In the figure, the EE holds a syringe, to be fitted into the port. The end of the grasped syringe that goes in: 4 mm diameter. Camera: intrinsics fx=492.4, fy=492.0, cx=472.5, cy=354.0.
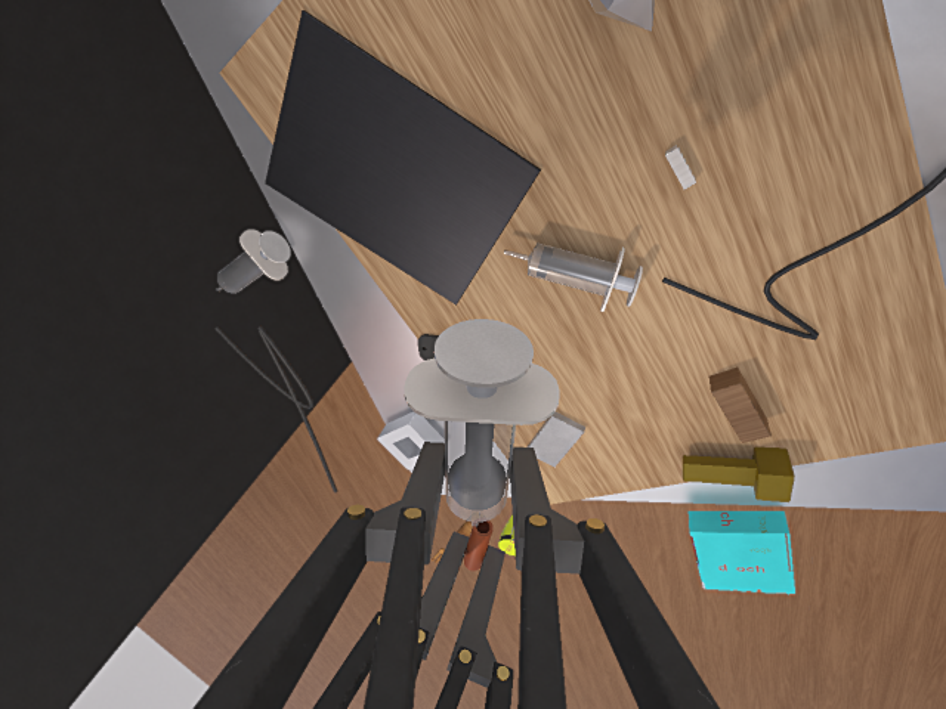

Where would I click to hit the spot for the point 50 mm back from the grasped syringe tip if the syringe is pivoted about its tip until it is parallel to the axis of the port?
(495, 443)

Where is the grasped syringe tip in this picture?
(474, 523)

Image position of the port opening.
(483, 526)

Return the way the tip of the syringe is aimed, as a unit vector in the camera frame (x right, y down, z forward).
[-0.02, 0.75, 0.66]

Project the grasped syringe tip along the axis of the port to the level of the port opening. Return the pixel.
(470, 539)

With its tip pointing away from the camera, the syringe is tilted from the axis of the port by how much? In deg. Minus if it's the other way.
2

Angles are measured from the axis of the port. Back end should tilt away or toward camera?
away

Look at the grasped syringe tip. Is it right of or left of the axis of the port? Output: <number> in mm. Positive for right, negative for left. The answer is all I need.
-4

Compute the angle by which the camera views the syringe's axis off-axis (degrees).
30 degrees

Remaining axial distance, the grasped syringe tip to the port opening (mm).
13 mm

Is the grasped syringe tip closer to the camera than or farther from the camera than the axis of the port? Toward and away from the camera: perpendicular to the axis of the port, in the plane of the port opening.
closer

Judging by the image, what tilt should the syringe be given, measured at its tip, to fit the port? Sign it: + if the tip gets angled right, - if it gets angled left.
-6°

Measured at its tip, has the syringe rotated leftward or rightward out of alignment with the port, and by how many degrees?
Rightward, 6°
